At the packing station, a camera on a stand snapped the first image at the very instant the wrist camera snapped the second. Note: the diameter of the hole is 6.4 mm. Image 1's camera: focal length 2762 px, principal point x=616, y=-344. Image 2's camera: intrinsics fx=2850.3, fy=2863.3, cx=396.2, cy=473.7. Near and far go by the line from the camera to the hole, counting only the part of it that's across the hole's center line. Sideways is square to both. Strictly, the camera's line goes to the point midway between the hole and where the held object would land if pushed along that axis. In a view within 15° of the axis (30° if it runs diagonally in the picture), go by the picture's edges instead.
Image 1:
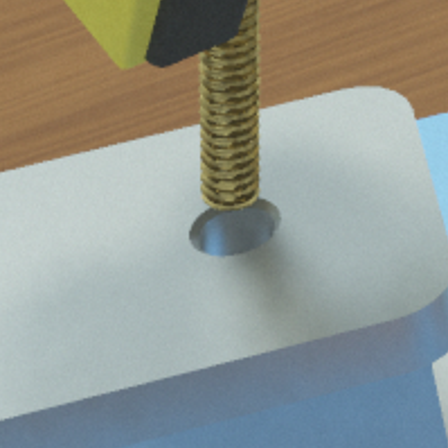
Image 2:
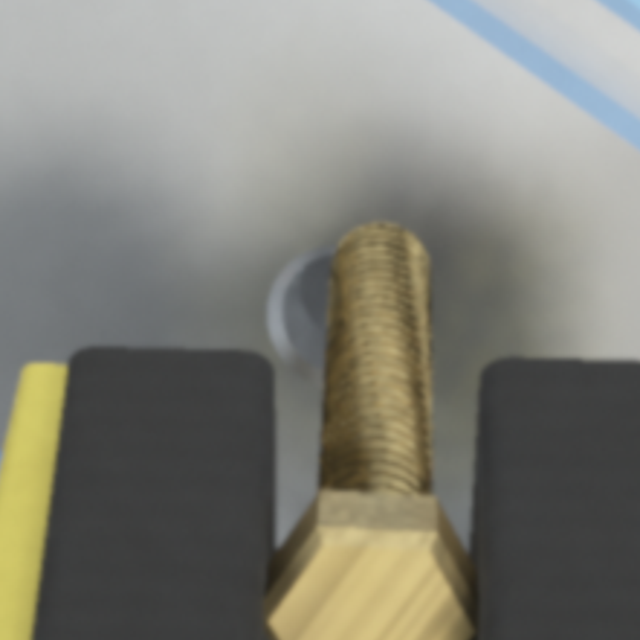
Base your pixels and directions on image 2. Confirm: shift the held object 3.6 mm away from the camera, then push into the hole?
No. Swing the held object's rear end 11 degrees left, pivoting on its leading end. Then make that move, and guide it straight in.
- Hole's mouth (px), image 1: x=234, y=226
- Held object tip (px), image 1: x=230, y=195
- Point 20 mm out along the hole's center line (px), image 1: x=185, y=22
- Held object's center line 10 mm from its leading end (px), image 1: x=229, y=93
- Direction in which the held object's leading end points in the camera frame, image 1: [-0.05, 0.91, 0.41]
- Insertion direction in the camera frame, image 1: [0.13, 0.89, 0.44]
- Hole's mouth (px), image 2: x=342, y=318
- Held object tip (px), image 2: x=380, y=266
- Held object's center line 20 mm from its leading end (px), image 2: x=376, y=445
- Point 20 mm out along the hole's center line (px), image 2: x=261, y=452
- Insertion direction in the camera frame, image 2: [0.16, -0.34, 0.93]
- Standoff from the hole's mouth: 0.6 mm
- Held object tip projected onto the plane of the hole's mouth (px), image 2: x=382, y=263
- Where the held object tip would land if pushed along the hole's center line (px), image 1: x=231, y=200
